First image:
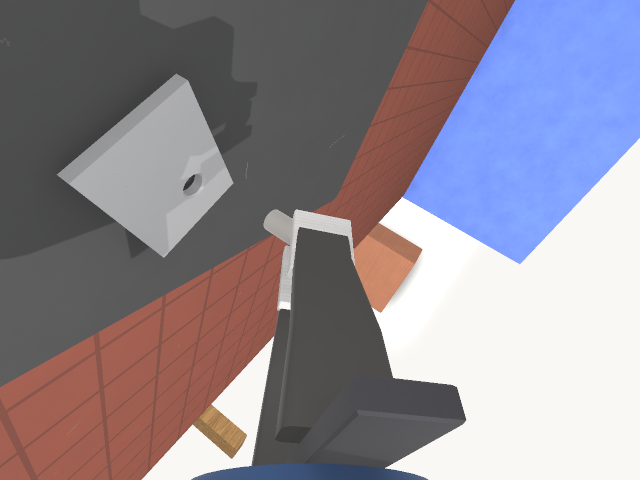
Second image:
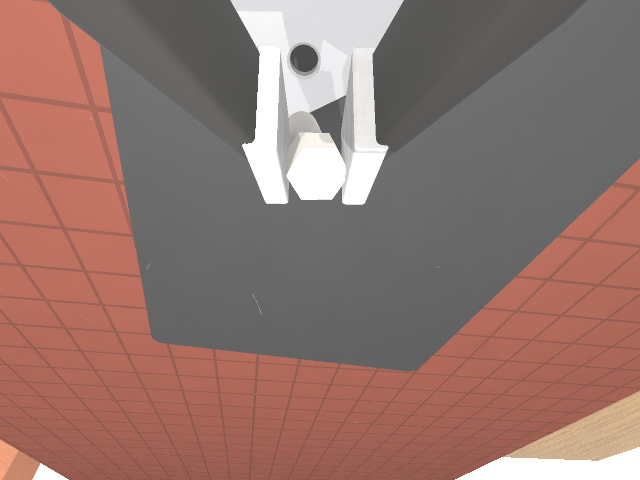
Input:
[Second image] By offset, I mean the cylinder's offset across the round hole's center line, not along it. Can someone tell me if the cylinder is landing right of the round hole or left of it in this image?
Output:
It's landing right of it.
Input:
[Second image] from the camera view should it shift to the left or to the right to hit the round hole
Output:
to the left
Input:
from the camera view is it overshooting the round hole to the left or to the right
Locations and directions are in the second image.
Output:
to the right
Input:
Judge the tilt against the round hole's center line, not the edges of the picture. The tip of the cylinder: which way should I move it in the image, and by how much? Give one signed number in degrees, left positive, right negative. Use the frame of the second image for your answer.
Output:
-8°
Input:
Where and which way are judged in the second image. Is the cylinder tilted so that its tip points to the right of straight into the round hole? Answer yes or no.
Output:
no
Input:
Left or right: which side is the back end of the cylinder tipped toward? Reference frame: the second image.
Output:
Right
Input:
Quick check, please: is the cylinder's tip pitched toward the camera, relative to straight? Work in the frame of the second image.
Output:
No
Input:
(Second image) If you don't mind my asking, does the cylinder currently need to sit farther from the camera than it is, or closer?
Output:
closer
